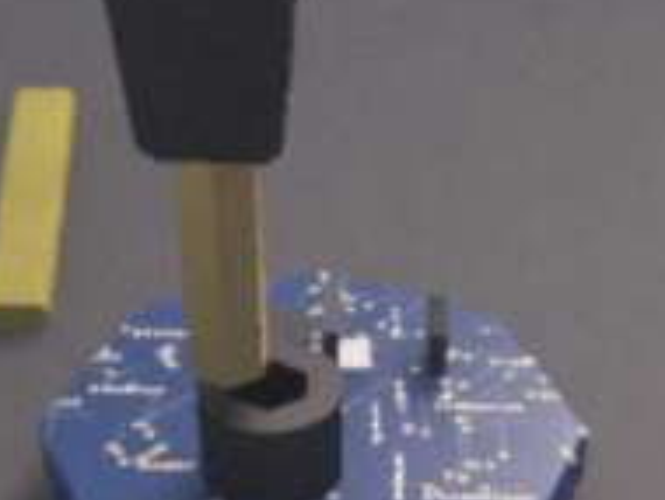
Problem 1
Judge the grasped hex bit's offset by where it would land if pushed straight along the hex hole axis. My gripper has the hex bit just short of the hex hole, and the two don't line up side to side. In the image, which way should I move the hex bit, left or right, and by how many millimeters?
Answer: Right, 4 mm
